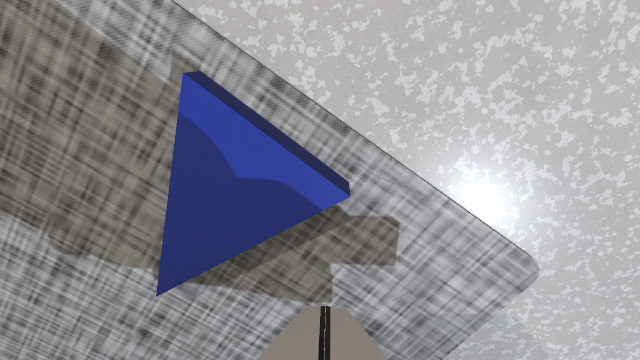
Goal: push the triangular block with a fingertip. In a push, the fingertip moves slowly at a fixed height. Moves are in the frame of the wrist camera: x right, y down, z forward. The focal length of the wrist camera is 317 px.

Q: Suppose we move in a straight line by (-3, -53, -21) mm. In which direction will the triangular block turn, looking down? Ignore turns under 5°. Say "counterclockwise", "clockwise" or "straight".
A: counterclockwise
